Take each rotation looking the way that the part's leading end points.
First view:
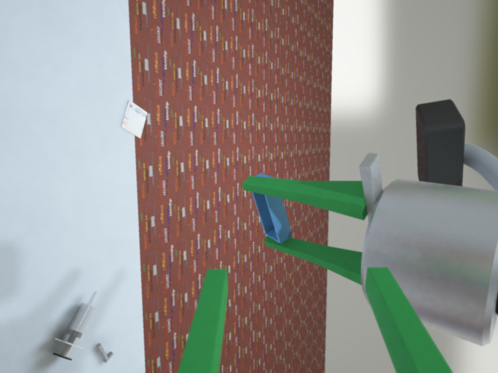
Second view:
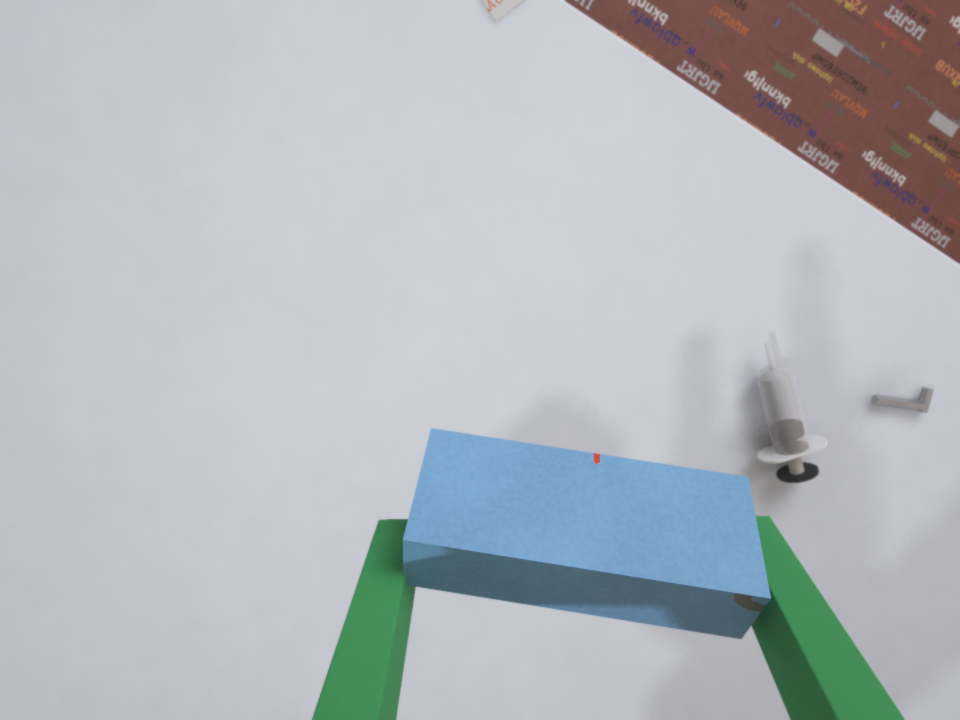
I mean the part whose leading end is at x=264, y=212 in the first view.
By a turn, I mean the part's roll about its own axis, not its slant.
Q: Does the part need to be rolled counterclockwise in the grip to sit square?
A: yes
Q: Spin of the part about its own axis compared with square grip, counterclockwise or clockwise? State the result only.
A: clockwise
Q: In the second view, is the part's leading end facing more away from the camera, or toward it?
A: away
